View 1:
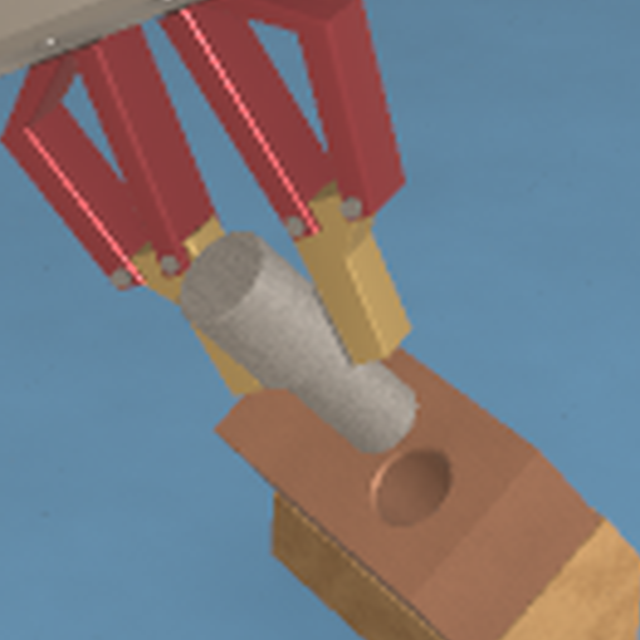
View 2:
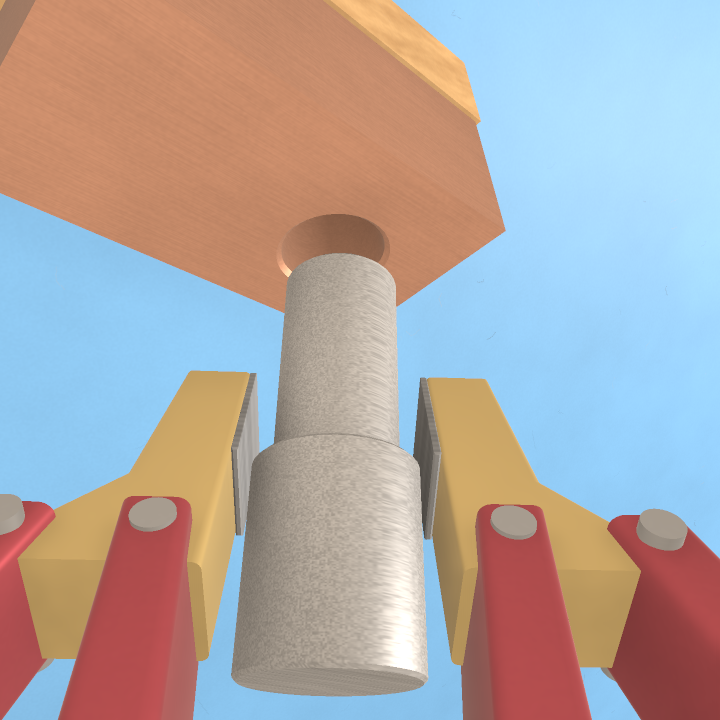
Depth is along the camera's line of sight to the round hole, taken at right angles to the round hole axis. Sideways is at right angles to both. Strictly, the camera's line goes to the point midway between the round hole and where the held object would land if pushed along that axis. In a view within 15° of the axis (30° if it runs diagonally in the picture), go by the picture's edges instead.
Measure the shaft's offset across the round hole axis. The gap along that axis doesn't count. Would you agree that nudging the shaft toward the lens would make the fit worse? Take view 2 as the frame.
Yes
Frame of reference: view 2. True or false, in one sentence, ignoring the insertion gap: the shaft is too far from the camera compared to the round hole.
False, it is not too far from the camera.
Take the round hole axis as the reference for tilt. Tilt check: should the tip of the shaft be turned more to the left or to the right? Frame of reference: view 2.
left
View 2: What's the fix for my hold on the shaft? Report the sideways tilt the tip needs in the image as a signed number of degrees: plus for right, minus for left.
-6.1°
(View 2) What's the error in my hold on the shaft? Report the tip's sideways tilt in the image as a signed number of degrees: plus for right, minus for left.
6.1°
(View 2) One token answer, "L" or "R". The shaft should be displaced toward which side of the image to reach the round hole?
L
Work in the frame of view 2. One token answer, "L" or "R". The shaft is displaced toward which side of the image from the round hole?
R
